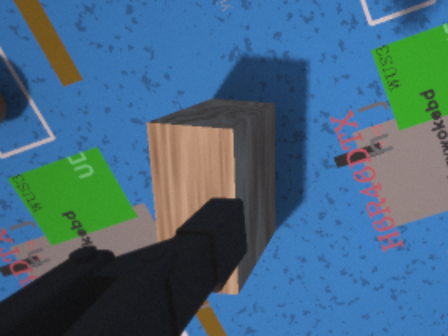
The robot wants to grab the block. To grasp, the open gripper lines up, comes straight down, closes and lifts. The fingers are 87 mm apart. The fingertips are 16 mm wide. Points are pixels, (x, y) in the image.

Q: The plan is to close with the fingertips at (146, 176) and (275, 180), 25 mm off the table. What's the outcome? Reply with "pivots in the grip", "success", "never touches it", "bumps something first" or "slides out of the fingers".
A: success
